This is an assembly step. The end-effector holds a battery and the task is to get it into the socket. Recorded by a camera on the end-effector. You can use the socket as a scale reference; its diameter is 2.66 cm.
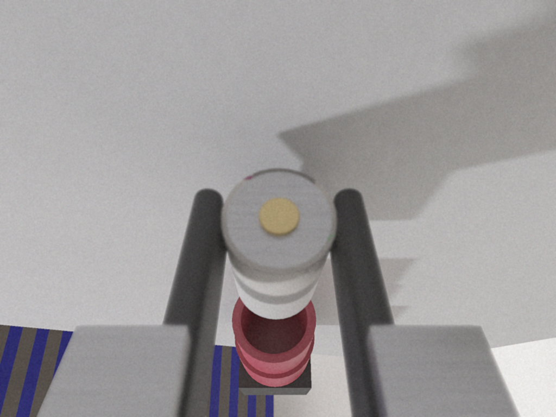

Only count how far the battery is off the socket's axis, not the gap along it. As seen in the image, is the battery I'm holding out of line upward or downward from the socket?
upward
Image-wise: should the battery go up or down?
Down
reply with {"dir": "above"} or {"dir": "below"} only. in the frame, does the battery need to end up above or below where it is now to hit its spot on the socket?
{"dir": "below"}
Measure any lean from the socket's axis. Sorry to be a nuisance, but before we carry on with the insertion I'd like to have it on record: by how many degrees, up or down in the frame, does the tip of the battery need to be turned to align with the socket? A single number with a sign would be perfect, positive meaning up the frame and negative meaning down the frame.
-2°
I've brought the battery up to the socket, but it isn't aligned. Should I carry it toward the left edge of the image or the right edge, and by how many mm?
The left edge, 0.9 mm
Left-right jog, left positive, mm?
0.9 mm
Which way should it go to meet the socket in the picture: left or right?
Left
